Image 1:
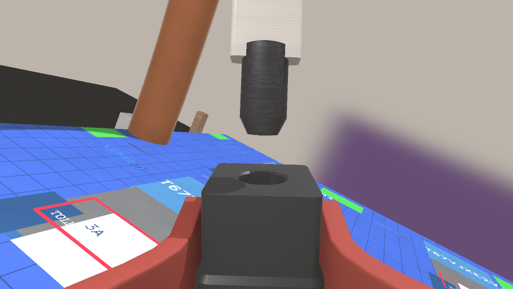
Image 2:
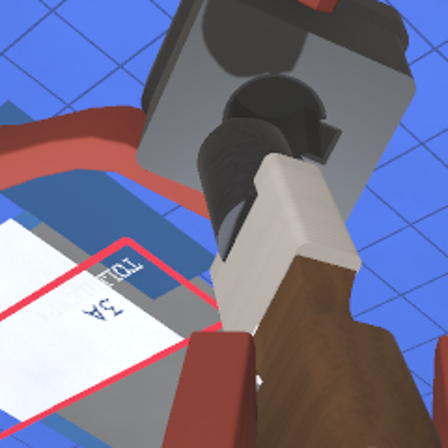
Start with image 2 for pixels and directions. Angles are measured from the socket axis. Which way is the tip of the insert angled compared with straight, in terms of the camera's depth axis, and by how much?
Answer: Toward the camera, 5°
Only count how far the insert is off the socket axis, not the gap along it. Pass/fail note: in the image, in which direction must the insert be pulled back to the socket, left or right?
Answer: Right
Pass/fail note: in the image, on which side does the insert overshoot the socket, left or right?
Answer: Left
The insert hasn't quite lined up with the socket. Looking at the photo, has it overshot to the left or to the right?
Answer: It has overshot to the left.
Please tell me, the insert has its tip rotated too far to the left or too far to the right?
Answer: Too far to the left.
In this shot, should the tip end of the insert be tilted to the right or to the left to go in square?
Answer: It should be tilted to the right.
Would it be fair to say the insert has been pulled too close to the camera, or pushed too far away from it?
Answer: pulled
